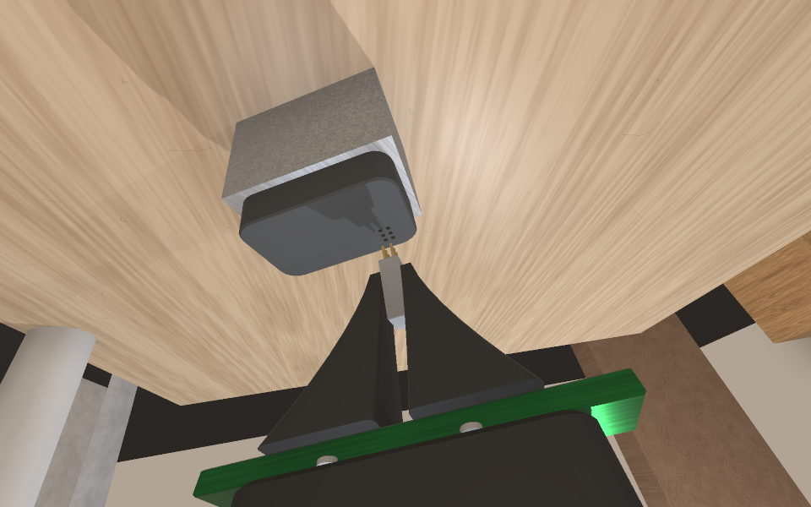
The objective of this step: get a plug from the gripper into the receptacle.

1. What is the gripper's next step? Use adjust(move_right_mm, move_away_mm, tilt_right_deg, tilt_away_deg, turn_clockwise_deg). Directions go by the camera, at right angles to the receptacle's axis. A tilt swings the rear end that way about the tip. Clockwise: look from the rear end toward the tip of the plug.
adjust(0.0, 0.1, 0, 0, 0)
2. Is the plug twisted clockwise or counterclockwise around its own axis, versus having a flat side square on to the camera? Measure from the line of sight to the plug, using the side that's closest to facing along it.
counterclockwise
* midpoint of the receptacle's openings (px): (386, 234)
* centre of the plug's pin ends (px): (389, 249)
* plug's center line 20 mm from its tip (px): (397, 290)
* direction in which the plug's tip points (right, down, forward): [-0.18, -0.81, 0.56]
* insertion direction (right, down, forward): [-0.18, -0.81, 0.56]
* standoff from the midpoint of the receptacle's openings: 8.5 mm
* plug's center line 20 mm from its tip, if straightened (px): (397, 290)
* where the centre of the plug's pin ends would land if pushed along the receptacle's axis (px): (386, 234)
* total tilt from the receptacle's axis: 0°
